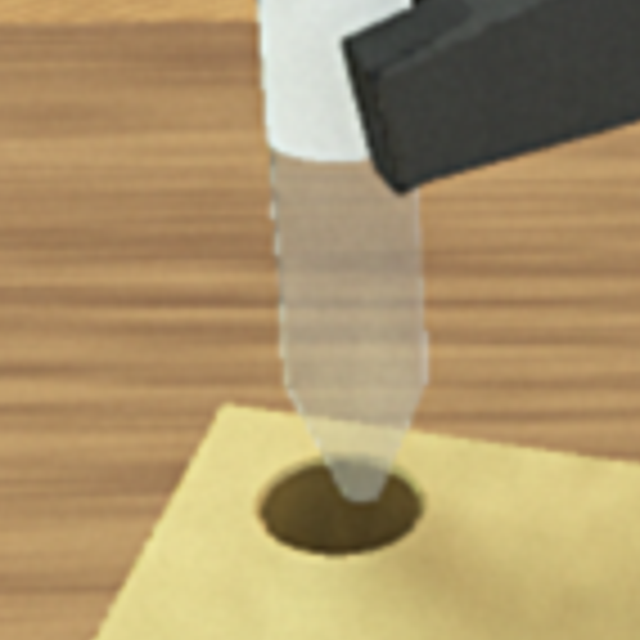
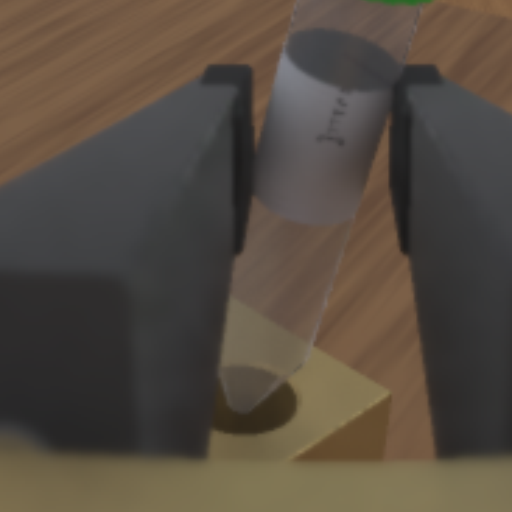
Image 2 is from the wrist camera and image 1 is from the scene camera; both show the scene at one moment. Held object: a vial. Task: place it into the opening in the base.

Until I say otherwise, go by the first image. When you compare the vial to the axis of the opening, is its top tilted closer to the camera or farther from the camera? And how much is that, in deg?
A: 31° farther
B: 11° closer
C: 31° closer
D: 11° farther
D
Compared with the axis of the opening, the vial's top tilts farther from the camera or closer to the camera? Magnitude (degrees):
11° farther
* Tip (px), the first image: [362, 493]
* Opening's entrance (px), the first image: [340, 504]
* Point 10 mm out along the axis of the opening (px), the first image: [335, 433]
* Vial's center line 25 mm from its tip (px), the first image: [351, 292]
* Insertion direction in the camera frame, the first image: [-0.04, 0.75, 0.66]
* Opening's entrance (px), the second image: [241, 396]
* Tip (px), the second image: [240, 404]
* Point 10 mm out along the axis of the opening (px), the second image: [243, 347]
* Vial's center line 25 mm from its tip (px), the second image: [274, 288]
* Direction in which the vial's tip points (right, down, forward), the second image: [-0.24, 0.89, 0.39]
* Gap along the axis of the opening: 0.5 mm
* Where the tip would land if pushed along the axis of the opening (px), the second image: [240, 406]
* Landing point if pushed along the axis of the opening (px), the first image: [362, 497]
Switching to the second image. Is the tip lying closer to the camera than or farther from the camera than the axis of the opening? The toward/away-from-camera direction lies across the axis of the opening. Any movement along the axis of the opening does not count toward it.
Closer
